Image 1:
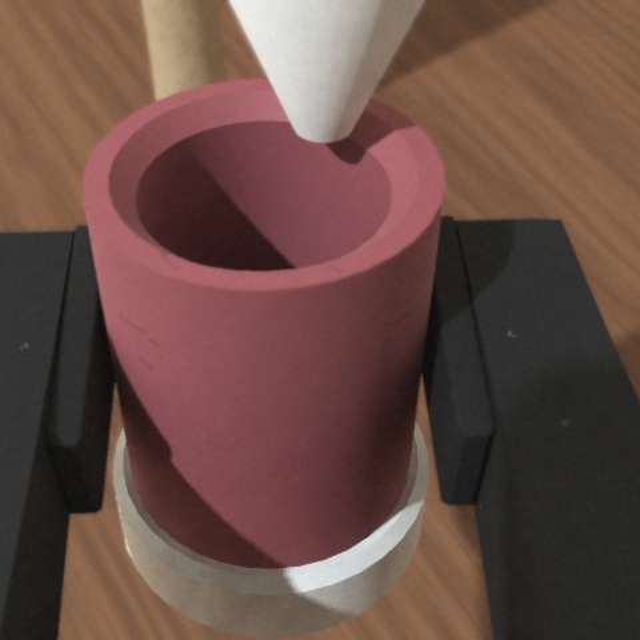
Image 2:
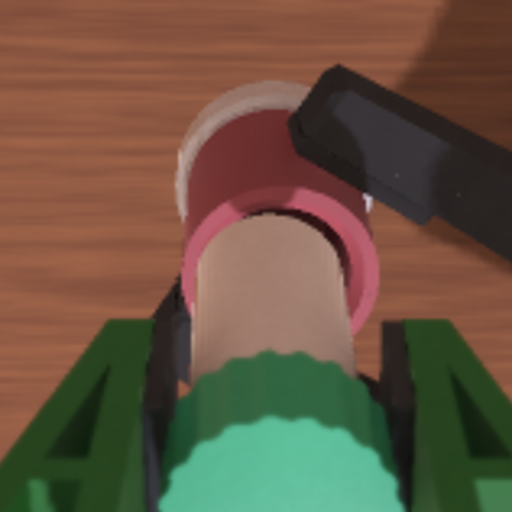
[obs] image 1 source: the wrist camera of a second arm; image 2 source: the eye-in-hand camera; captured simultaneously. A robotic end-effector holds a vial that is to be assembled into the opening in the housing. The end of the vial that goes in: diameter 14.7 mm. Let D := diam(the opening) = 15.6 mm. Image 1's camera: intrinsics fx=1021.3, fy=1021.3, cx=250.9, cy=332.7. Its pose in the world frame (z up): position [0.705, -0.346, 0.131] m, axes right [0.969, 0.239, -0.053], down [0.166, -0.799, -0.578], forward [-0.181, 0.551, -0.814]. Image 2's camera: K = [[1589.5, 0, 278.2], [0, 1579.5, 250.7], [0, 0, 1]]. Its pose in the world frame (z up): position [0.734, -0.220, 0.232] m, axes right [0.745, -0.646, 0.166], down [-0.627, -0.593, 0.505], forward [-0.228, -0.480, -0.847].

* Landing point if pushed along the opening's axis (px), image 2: [266, 230]
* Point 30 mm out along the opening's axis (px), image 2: [289, 413]
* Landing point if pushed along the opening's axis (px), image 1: [323, 128]
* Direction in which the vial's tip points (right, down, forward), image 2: [-0.03, -0.40, 0.92]
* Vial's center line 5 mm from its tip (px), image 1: [324, 53]
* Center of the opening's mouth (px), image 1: [262, 170]

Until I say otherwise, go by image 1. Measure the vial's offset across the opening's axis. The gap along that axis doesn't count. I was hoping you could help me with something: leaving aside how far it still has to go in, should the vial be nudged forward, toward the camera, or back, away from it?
forward

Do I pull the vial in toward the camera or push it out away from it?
Pull it in toward the camera, 4.6 mm.
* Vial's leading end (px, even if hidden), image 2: [266, 231]

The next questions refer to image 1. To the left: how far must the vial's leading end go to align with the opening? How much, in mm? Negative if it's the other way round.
+3.7
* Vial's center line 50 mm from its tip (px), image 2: [278, 477]
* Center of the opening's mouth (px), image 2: [280, 278]
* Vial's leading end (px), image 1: [323, 126]

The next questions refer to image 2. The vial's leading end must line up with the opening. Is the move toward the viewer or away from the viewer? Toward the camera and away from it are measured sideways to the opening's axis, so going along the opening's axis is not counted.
Away

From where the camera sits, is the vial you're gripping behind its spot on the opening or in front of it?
In front

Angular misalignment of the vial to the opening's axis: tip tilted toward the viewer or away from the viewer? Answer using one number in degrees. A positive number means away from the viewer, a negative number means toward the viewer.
0
